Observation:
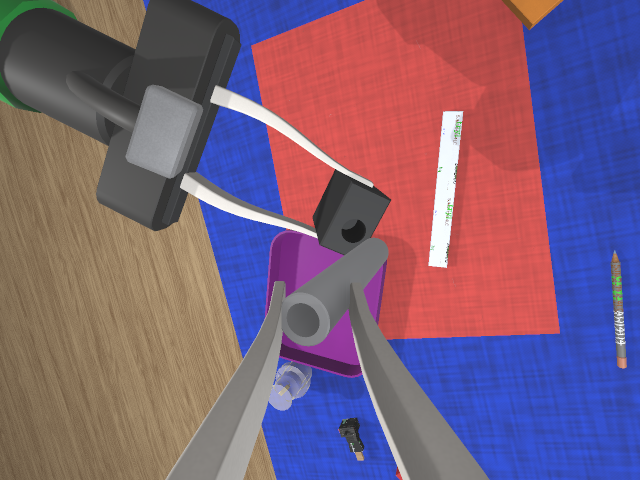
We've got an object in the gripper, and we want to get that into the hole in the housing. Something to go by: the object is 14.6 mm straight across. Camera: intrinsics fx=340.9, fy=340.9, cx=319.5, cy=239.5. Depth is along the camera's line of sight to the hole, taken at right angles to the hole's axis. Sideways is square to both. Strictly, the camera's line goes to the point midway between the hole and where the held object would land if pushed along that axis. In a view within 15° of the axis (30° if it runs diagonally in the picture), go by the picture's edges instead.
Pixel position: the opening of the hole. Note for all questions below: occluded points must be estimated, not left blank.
[353, 231]
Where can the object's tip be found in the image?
[374, 251]
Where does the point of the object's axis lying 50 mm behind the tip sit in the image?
[346, 277]
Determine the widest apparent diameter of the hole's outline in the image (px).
25 px
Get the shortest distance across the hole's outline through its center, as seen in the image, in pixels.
23 px
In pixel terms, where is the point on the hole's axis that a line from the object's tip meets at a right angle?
[365, 251]
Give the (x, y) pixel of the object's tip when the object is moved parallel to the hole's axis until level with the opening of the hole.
[361, 231]
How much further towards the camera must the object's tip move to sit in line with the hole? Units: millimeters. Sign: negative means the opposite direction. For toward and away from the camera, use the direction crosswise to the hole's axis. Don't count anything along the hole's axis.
+2.9
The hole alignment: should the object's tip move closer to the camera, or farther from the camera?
Closer
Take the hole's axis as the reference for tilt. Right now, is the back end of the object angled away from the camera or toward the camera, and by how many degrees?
Toward the camera, 22 degrees
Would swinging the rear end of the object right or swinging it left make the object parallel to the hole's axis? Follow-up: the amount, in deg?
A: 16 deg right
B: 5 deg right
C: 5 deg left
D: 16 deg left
A
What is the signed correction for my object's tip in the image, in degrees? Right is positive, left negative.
-16°
